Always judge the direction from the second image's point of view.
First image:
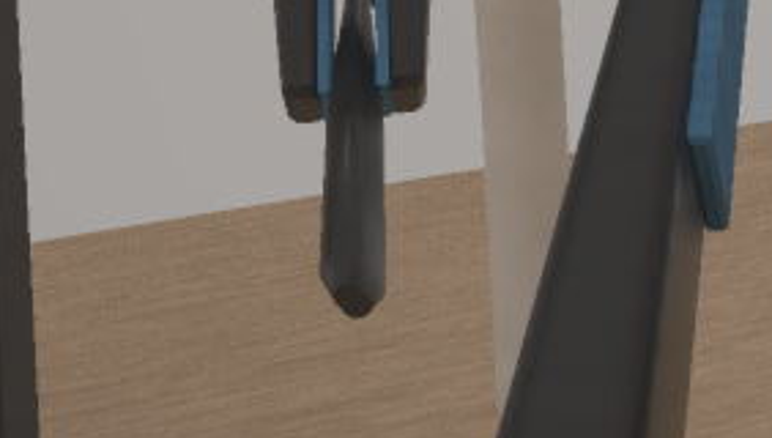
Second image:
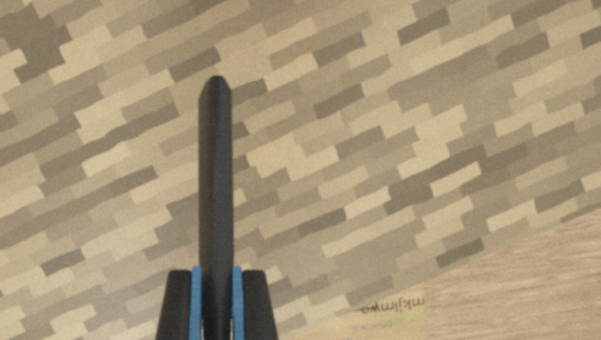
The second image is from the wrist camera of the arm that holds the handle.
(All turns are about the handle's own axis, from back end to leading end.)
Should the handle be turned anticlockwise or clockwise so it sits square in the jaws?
anticlockwise
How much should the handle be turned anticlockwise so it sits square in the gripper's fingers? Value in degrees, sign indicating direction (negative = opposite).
27
